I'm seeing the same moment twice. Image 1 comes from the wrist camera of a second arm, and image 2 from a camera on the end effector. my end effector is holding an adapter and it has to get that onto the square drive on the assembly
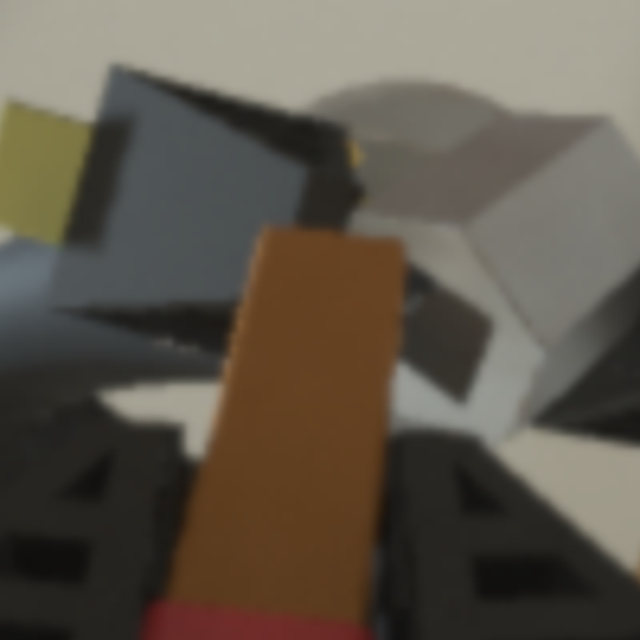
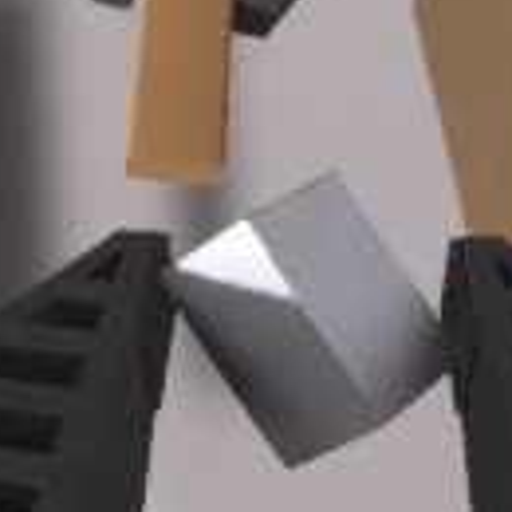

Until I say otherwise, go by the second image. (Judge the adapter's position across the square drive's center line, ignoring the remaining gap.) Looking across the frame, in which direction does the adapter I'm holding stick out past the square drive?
To the right.
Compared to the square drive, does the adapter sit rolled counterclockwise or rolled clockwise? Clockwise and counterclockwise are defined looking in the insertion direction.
counterclockwise
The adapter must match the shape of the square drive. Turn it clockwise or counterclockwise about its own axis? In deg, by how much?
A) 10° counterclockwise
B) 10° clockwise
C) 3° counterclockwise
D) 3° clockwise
B
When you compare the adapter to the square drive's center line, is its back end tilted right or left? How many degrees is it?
34° right
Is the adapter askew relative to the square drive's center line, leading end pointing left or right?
left
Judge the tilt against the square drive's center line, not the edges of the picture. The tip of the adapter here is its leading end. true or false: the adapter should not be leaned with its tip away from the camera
false
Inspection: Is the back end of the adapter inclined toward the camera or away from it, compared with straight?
The back end is inclined 3° away from the camera.
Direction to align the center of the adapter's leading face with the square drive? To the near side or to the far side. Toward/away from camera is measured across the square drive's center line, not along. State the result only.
far side
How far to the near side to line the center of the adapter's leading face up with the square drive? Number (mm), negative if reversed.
-10
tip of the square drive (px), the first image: [331, 289]
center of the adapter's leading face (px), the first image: [428, 329]
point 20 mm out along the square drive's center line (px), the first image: [352, 169]
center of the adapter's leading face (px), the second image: [247, 226]
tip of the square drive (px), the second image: [173, 171]
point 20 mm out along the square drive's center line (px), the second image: [164, 318]
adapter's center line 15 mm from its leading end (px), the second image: [316, 328]
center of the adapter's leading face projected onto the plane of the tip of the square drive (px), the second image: [250, 159]
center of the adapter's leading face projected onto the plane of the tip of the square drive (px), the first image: [423, 386]
